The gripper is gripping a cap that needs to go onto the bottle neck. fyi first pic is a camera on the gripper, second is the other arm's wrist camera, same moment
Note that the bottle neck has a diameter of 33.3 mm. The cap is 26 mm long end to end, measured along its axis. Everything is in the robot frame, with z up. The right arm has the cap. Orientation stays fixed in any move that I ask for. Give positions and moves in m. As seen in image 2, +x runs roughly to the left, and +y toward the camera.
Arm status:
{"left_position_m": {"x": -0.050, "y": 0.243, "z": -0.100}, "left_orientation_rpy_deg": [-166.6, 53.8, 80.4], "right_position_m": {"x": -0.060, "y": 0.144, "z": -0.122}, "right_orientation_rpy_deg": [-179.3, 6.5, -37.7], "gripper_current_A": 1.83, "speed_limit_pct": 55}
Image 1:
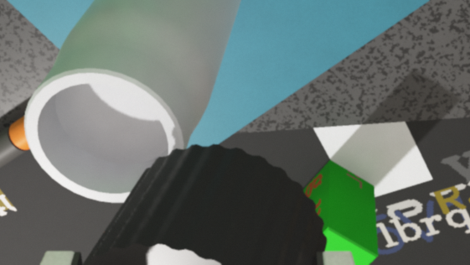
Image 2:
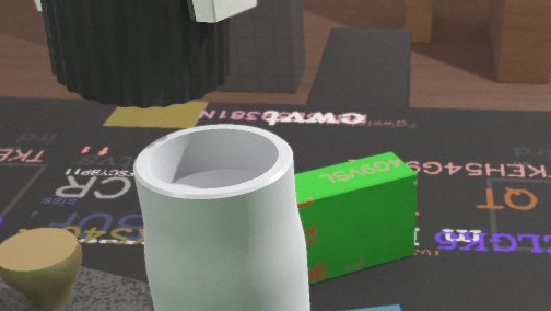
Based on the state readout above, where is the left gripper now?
{"x": -0.050, "y": 0.243, "z": -0.100}

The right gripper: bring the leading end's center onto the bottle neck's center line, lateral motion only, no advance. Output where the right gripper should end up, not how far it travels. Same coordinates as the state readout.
{"x": -0.075, "y": 0.168, "z": -0.122}

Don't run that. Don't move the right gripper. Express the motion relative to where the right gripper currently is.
{"x": 0.000, "y": 0.000, "z": 0.000}
